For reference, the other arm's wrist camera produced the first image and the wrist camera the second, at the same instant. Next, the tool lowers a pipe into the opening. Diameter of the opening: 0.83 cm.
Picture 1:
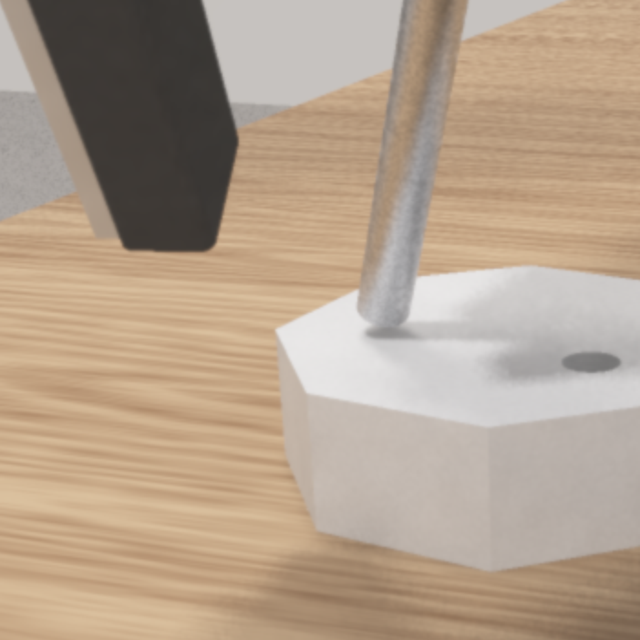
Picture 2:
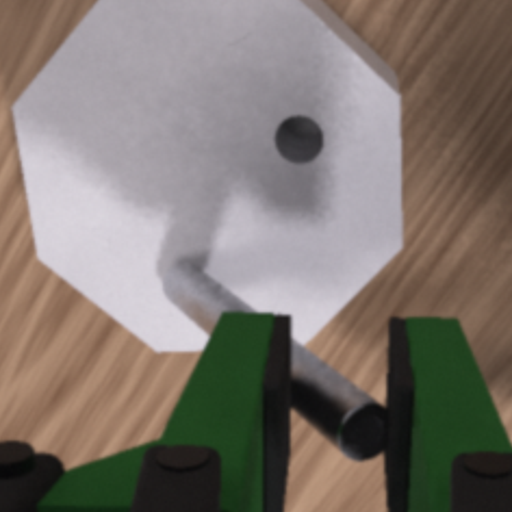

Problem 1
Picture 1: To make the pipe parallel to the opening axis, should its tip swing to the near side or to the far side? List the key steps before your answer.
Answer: If it were straight, the pipe would be seen about 72° from end-on
It's seen about 48° from end-on
Its back end leans 72 - 48 = 24° to the near side, so its tip points to the far side
=> near side
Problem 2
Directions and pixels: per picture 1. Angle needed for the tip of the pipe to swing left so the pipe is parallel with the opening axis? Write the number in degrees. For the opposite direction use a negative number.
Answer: -11
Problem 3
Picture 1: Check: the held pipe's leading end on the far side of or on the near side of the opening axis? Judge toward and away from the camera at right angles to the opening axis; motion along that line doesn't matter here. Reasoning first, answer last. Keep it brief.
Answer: Picture 1: tip at x=383, y=308, opening at x=591, y=362
Picture 2: tip at x=184, y=284, opening at x=299, y=139
Let g be the gap along the axis, d the offset away from picture 1's camera, and s the offset to the right in picture 1
s ≈ -29.0 mm
In picture 1 it looks 7.5 mm out along the axis: 0.94 g + 0.35 d + 0.03 s = 7.5
In picture 2 it looks -15.5 mm across the axis (right is positive): -1.0 d + 0.06 s = -15.5
Solving: g = 3.8 mm, d = 13.8 mm
=> far side
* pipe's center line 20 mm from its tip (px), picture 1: x=401, y=199
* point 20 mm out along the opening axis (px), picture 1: x=591, y=220
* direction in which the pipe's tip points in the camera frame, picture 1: [-0.22, 0.70, 0.68]
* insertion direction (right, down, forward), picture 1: [0.00, 0.93, 0.36]
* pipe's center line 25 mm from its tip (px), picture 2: x=233, y=324
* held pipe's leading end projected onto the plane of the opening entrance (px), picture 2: x=186, y=276
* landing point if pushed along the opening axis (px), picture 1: x=384, y=333
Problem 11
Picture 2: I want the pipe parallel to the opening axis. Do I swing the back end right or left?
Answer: left
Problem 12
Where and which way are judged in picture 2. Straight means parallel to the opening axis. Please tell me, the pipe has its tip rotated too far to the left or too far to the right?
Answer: Too far to the left.
